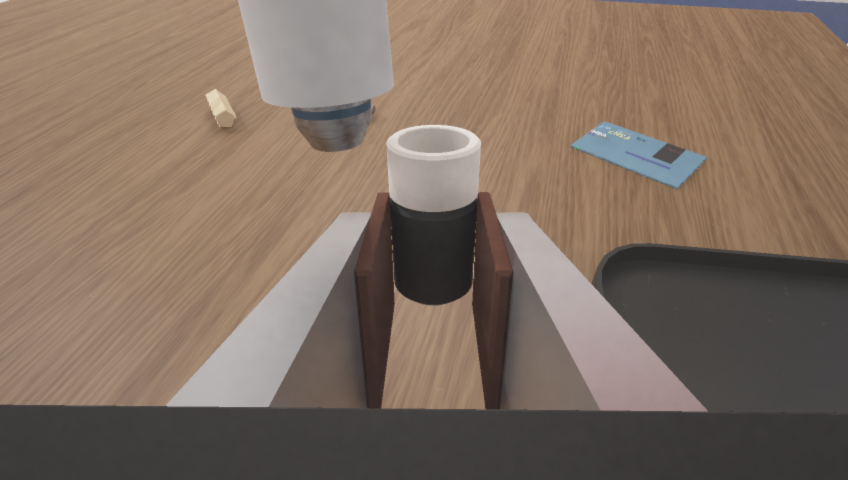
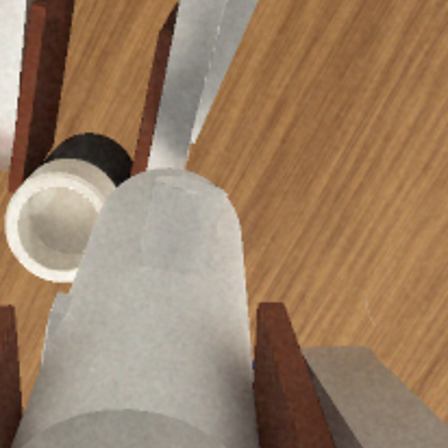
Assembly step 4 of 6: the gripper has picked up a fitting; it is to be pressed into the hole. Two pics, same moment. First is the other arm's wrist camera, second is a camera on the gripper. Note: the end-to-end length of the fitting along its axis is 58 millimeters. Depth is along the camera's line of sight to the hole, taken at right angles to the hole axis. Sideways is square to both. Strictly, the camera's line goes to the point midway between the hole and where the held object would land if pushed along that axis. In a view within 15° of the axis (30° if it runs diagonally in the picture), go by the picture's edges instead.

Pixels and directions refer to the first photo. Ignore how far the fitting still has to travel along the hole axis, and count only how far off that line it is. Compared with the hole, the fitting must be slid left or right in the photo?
Right
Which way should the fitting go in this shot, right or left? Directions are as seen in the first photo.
It should go right.
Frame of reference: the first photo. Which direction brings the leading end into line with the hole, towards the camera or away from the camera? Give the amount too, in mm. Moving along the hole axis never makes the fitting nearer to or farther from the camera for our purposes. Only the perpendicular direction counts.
2.3 mm away
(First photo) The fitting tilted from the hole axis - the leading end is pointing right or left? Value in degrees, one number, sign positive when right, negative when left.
3
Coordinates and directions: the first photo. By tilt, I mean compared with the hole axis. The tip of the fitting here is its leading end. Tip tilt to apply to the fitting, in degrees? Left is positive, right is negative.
+3°
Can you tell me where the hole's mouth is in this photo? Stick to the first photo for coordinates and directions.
x=433, y=139
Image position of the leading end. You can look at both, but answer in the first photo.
x=337, y=142
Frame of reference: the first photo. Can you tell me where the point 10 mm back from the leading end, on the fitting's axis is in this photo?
x=323, y=55
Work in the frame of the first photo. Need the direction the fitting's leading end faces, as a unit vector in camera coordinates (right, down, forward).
[0.05, 0.84, 0.53]
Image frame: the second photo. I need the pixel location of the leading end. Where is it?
x=169, y=224
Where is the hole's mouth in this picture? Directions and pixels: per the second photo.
x=58, y=229
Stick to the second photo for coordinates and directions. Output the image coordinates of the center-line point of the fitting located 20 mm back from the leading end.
x=160, y=289
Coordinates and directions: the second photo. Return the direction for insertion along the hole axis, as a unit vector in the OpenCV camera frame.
[0.14, -0.46, 0.87]
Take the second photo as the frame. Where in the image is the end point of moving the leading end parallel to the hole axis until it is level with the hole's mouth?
x=170, y=222
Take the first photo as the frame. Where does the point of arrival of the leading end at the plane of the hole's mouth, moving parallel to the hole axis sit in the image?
x=338, y=149
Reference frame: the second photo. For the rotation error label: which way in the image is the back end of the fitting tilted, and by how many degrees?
Right, 3°
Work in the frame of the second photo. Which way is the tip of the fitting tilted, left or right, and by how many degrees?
Left, 3 degrees
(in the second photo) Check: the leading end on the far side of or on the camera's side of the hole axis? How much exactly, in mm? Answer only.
6.3 mm to the camera's side
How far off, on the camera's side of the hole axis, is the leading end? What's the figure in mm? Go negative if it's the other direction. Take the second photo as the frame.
6.3
